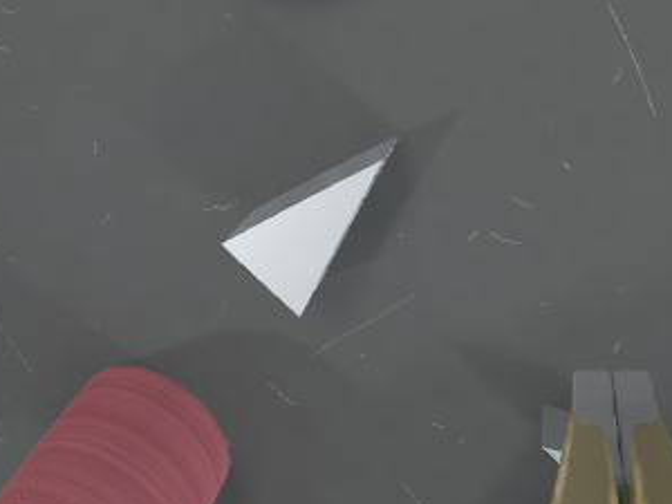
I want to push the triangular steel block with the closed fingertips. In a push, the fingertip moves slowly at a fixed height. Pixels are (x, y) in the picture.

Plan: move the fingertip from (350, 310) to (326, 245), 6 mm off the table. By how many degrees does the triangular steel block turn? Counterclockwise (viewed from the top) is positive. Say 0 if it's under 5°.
-28
